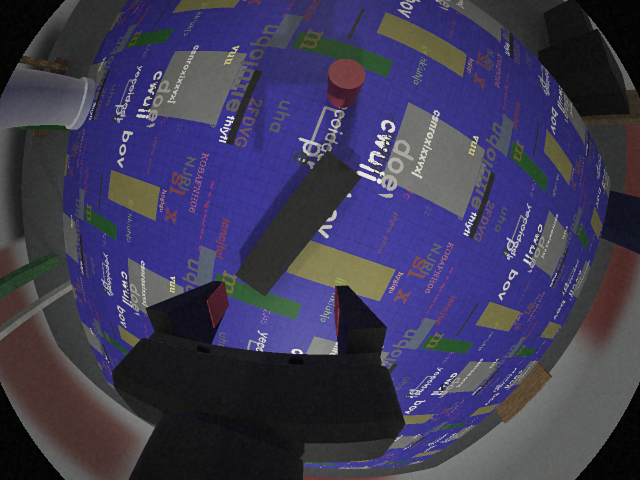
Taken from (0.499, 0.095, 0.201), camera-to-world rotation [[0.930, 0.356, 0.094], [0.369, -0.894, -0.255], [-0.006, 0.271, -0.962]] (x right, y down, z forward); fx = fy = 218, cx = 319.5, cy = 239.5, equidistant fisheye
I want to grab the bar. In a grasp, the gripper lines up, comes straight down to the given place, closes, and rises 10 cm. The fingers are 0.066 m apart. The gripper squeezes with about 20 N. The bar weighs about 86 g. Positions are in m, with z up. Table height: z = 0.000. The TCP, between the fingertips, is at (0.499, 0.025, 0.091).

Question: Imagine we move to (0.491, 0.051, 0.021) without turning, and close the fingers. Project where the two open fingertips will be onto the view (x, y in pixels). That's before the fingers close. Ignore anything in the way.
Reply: (256, 225) and (333, 225)

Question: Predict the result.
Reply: The fingers miss it, and close on air.
